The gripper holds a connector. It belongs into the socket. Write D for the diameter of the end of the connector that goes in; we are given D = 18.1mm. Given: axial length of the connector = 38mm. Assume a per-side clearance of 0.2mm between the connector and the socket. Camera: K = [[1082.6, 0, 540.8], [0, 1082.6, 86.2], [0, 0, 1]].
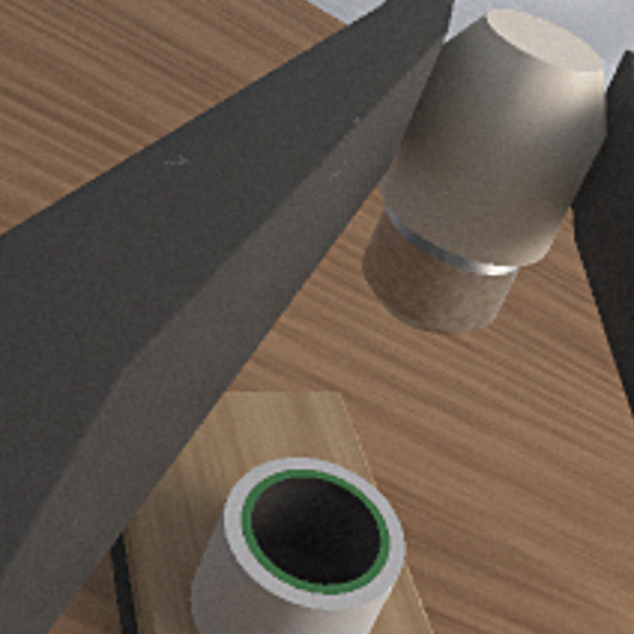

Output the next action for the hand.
It's lined up and straight, so guide it straight in.
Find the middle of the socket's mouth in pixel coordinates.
(317, 528)
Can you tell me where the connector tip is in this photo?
(423, 300)
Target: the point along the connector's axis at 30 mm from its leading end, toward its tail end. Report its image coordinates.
(518, 96)
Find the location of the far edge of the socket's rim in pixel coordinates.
(337, 484)
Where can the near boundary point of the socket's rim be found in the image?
(294, 577)
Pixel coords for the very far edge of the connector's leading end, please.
(434, 276)
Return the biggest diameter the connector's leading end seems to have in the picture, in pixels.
101 px
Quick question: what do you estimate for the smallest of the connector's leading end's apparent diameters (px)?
55 px
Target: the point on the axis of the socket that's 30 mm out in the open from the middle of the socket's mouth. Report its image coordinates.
(395, 360)
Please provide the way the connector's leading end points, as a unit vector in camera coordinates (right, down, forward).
[-0.40, 0.85, 0.34]
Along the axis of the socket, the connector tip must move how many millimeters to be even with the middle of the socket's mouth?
39.7 mm
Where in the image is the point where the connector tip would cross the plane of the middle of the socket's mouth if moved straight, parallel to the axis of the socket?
(316, 527)
